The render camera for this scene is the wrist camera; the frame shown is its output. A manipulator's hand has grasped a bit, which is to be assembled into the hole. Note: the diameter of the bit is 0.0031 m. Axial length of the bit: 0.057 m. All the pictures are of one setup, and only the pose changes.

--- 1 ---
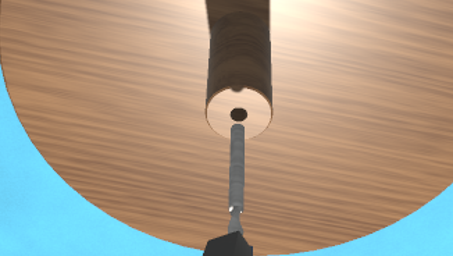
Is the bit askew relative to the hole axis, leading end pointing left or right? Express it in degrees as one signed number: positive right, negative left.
0.0
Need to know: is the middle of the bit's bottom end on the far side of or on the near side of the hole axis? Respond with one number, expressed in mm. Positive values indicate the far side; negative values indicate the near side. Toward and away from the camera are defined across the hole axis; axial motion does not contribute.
-3.3
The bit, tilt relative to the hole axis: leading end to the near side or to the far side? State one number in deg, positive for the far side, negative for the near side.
0.0
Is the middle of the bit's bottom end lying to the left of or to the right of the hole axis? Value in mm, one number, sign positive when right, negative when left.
-0.2
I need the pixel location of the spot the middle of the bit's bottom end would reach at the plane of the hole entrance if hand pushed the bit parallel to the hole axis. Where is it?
(238, 102)
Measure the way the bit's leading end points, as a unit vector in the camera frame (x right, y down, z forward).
[0.02, -0.74, 0.67]

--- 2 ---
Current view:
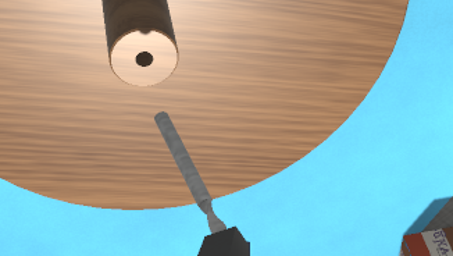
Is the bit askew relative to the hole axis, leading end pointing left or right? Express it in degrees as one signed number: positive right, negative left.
-12.4
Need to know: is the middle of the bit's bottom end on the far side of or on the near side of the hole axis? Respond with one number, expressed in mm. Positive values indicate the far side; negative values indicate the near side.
1.0
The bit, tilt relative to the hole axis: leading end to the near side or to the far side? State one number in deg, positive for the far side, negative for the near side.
-4.3
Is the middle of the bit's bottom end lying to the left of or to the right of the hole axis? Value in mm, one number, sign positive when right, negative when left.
1.4
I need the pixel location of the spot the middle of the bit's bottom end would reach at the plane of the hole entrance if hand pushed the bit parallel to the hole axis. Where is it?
(150, 61)
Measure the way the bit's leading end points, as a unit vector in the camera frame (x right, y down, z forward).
[-0.39, -0.75, 0.53]

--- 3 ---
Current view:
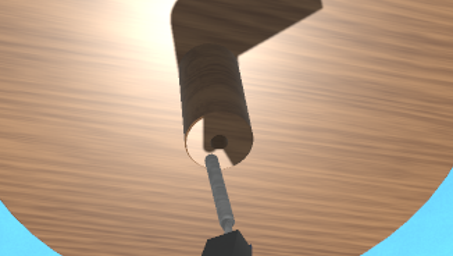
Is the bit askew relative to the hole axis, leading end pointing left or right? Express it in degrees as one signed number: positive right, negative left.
-3.6
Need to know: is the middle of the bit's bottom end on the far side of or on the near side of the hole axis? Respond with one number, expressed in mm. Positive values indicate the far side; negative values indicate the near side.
2.4
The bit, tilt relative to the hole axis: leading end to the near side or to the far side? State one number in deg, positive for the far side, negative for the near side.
5.6
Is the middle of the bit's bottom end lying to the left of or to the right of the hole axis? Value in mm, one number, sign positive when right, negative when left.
-2.4
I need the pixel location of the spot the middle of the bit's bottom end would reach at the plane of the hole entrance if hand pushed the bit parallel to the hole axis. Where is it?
(210, 152)
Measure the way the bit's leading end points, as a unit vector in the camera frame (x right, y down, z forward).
[-0.15, -0.60, 0.79]

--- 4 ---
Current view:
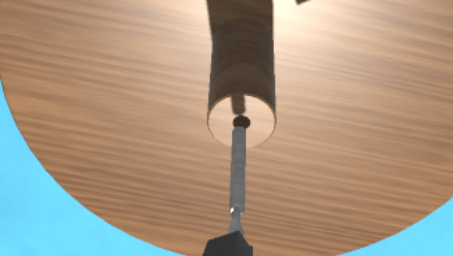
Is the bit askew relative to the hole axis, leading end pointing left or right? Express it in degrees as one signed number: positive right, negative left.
0.2
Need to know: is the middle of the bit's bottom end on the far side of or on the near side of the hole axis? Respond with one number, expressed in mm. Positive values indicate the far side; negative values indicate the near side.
-1.3
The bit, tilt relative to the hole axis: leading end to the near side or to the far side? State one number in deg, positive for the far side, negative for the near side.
0.6
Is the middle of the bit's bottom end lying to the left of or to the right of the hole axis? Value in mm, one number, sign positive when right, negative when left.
-0.5
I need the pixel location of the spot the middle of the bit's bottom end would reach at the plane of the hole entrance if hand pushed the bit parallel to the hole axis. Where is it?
(239, 118)
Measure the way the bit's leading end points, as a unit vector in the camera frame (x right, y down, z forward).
[0.03, -0.73, 0.68]

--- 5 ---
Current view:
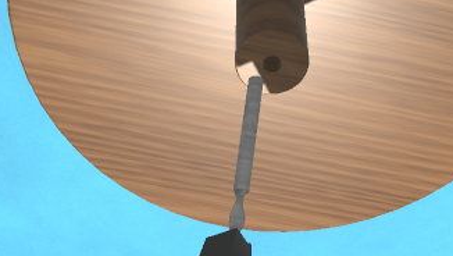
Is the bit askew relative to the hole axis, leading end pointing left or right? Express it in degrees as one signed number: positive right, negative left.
7.2
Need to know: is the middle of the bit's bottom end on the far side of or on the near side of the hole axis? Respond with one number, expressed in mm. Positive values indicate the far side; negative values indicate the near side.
-1.7
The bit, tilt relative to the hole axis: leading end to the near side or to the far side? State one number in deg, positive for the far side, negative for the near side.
-20.3
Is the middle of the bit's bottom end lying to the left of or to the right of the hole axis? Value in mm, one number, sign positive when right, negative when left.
-3.4
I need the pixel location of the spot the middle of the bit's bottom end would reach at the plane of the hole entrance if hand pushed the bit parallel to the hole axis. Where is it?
(255, 57)
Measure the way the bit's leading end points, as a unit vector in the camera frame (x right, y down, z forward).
[0.13, -0.92, 0.36]

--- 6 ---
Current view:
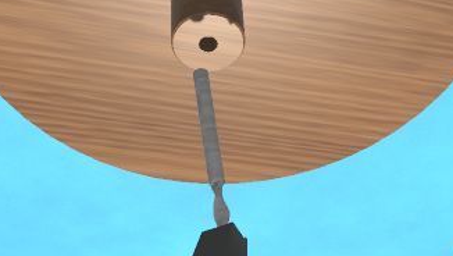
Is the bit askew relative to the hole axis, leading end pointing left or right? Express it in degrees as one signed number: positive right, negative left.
-5.7
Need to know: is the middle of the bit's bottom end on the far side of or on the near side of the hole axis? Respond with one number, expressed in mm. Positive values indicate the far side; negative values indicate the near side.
-2.2
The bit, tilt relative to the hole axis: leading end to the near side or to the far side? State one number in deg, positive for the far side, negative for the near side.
-12.4
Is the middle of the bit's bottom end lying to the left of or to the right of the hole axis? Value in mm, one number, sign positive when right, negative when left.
-1.8
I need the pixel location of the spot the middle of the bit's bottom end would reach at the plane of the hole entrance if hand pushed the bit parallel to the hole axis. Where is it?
(199, 36)
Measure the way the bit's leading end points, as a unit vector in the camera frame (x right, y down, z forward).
[-0.14, -0.92, 0.37]
